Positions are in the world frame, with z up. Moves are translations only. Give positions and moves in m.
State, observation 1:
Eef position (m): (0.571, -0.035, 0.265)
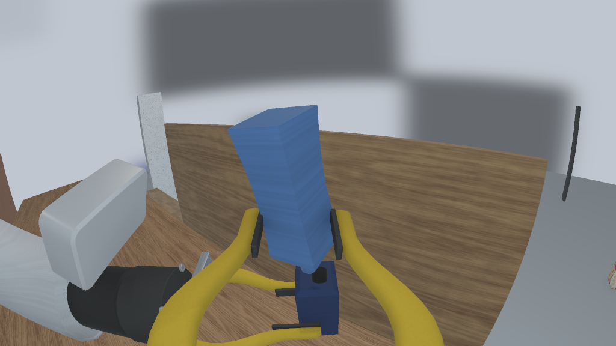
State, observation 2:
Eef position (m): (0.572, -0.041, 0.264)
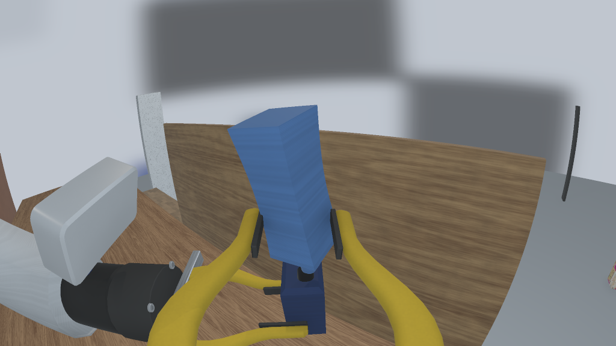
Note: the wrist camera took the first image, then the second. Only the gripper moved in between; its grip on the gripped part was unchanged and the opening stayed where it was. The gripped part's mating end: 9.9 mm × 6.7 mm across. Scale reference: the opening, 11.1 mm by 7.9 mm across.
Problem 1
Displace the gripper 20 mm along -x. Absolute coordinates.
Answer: (0.552, -0.041, 0.264)
